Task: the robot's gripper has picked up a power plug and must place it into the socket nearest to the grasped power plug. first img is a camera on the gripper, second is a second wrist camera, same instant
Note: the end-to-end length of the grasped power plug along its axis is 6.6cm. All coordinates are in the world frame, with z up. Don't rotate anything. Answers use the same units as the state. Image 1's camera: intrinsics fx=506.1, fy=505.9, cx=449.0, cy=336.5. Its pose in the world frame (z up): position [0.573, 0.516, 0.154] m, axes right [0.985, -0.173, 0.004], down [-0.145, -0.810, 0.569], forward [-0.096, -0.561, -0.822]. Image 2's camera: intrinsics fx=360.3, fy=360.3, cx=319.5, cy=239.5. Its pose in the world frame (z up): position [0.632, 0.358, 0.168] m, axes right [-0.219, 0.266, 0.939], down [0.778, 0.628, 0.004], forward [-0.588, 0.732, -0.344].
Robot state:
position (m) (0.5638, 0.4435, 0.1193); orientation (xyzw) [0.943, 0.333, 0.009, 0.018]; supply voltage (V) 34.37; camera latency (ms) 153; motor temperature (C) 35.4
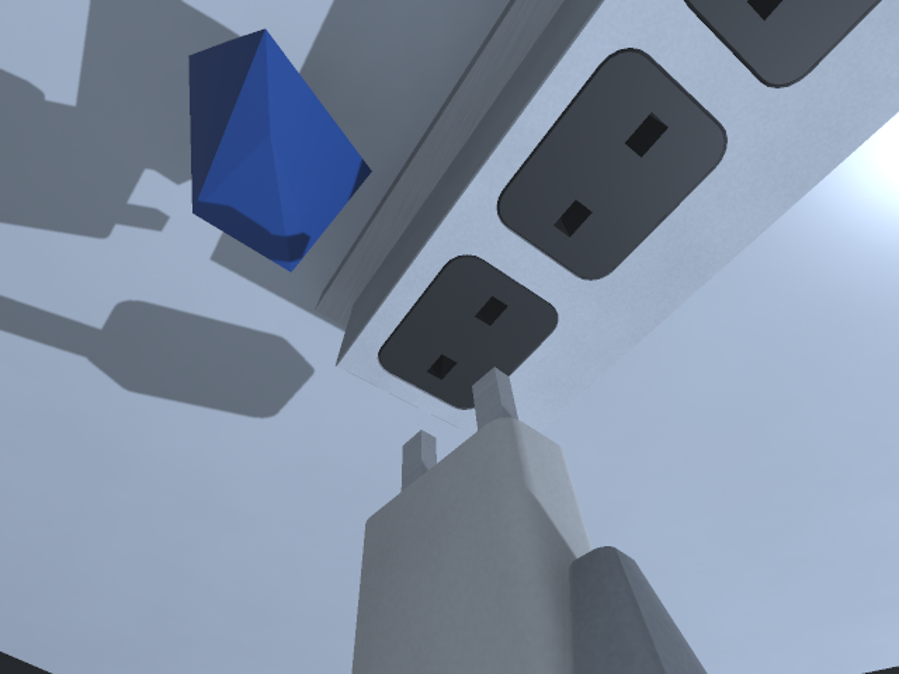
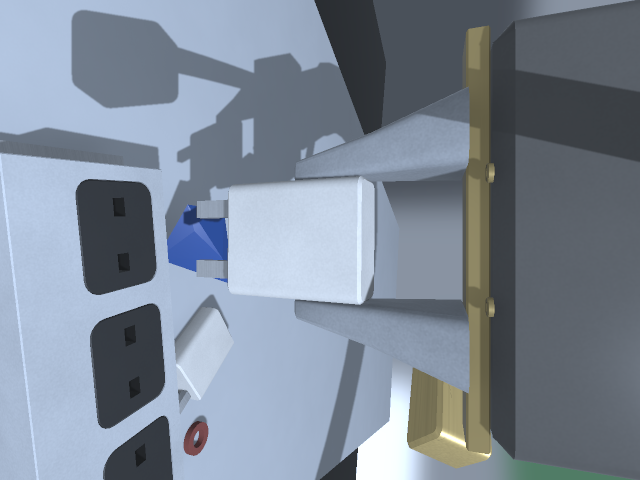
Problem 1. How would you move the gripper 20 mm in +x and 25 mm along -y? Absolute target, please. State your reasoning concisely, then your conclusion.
Now at (0.5638, 0.4435, 0.1193)
Move by (0.0200, -0.0250, 0.0000)
x: 0.5638 + 0.0200 = 0.5838
y: 0.4435 - 0.0250 = 0.4185
z: 0.1193 + 0.0000 = 0.1193
Final answer: (0.5838, 0.4185, 0.1193)
